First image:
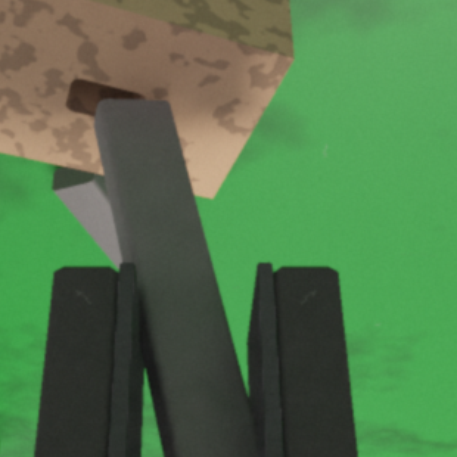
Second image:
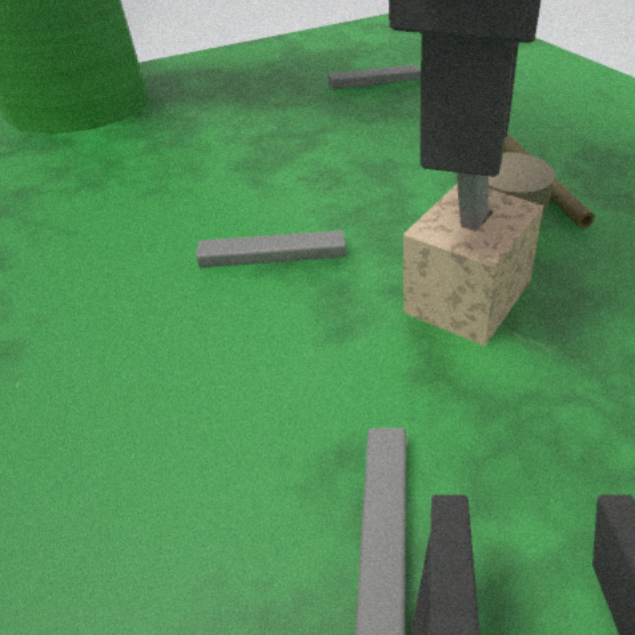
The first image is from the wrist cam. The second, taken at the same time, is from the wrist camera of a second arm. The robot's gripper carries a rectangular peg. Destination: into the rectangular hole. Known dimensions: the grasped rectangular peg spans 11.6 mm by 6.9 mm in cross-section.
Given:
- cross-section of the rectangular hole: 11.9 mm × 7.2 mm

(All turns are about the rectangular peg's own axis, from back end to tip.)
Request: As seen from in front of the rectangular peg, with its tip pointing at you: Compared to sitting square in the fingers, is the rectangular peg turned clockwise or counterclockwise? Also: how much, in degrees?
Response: 16.2 degrees counterclockwise
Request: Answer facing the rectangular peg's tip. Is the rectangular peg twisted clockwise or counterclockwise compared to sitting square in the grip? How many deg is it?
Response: 16.2 degrees counterclockwise
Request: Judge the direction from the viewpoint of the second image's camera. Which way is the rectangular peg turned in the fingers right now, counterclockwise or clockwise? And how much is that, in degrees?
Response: 16.2 degrees clockwise
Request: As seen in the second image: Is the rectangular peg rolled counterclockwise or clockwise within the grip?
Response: Clockwise
